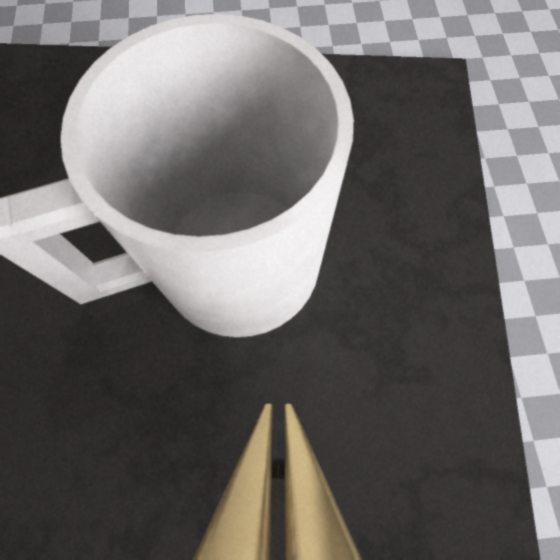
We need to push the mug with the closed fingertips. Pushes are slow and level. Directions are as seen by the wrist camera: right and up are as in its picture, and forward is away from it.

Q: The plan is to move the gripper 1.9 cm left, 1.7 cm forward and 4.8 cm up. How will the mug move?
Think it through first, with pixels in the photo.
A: The push goes from (278, 412) to (231, 278).
In the photo, it goes mostly up.
The center of mass is at (213, 222). Projected to the push's height, it's at (222, 251).
The push's line passes through the center of mass.
Pushing up, through the center of mass, slides it with almost no turn.
Answer: It slides along with almost no turn.
